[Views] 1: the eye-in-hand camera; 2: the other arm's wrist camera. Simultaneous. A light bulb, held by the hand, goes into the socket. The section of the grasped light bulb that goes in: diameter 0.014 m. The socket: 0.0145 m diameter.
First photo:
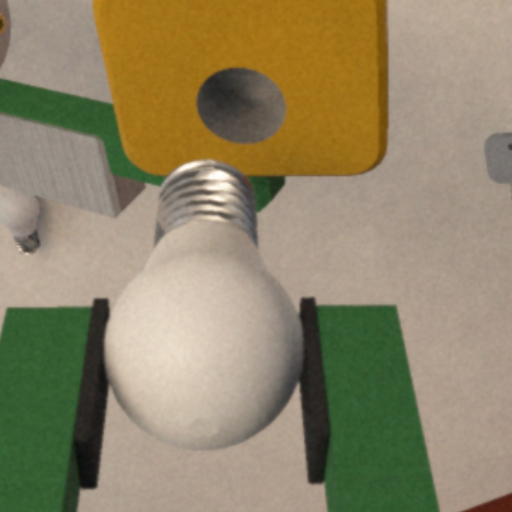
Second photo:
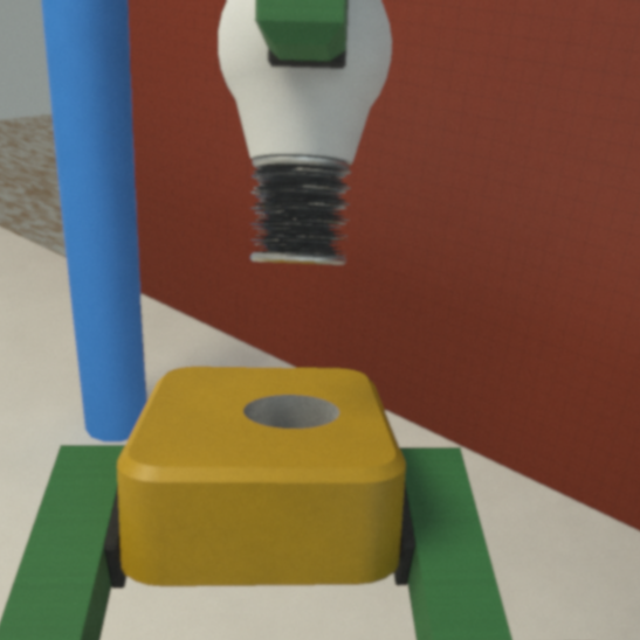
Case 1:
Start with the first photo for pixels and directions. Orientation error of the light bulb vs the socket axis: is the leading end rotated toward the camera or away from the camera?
away
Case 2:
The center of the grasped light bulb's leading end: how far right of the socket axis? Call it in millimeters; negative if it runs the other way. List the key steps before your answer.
Leading end at x=207, y=196, socket at x=241, y=106
Gap along the axis ≈ 22.9 mm
Pushed straight in, it lands at x=230, y=108
Its miss has a component of 9.9 px left
Scale that way ≈ 6.24 px/mm
Offset = 9.9 / 6.24 = 1.6 mm
Final answer: -1.6
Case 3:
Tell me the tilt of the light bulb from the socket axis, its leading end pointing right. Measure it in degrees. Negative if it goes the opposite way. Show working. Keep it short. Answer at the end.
Leading end at x=207, y=196
30 mm back along its center line: x=205, y=354
If it were straight, that would be at x=165, y=354
The difference has a component of 38.4 px right
At about 8.57 px/mm, that's 38.4 / 8.57 = 4.5 mm
Its tail end leans asin(4.5 / 30) = 9° that way, so its leading end points left
Final answer: -9
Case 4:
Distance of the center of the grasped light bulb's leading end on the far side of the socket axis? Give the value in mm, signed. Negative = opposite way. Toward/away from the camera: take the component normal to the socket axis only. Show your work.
The first photo: leading end at x=207, y=196, socket at x=241, y=106
The second photo: leading end at x=298, y=262, socket at x=291, y=410
Let g be the gap along the axis, d the offset away from the first photo's camera, and s the offset to the right in the first photo
s ≈ -1.6 mm
In the first photo it looks 13.5 mm out along the axis: 0.56 g + 0.83 d + 0.01 s = 13.5
In the second photo it looks 20.8 mm out along the axis: 0.94 g - 0.1 d + 0.34 s = 20.8
Solving: g = 22.8 mm, d = 0.9 mm
Final answer: +0.9
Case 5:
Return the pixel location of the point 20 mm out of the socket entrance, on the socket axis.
x=222, y=182
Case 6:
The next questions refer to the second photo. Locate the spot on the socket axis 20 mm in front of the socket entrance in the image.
x=295, y=280
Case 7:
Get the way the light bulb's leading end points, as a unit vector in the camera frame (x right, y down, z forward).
[-0.04, 0.99, 0.12]
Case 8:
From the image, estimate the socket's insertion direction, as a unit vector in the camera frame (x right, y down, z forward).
[-0.04, 0.96, 0.27]
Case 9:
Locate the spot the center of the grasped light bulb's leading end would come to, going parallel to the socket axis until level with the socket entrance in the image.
x=294, y=415
